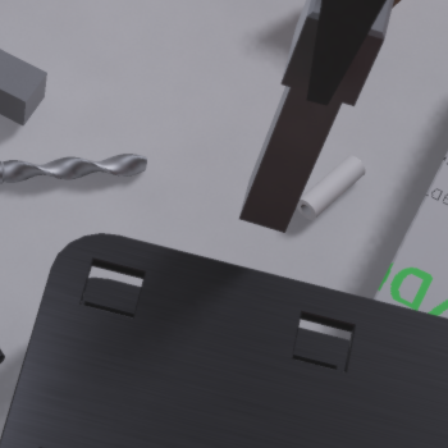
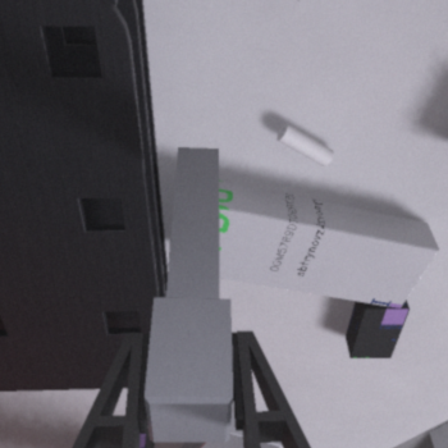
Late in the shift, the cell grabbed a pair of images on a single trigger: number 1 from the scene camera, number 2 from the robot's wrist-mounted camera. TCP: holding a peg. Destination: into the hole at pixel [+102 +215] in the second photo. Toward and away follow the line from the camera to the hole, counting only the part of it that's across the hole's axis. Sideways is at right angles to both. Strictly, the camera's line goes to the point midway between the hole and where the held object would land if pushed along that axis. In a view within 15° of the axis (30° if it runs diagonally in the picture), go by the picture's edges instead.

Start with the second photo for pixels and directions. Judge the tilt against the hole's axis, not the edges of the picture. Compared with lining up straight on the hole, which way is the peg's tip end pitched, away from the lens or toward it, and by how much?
Toward the lens, 3°
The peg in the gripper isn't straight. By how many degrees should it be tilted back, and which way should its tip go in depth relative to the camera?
3°, tip away from the camera
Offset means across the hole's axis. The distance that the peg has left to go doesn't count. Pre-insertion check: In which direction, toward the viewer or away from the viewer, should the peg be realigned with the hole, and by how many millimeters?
Away from the viewer, 27.6 mm
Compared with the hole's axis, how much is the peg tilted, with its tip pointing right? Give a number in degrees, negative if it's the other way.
1
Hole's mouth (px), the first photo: (323, 341)
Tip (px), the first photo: (266, 206)
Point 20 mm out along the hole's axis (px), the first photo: (339, 304)
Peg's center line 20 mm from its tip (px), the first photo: (283, 167)
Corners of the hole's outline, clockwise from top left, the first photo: (302, 311), (354, 325), (346, 371), (292, 358)
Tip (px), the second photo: (198, 165)
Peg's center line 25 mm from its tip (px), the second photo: (196, 215)
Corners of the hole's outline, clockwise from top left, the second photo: (78, 199), (119, 198), (124, 231), (85, 231)
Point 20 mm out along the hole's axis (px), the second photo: (94, 253)
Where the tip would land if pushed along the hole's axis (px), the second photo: (198, 160)
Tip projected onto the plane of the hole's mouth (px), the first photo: (265, 212)
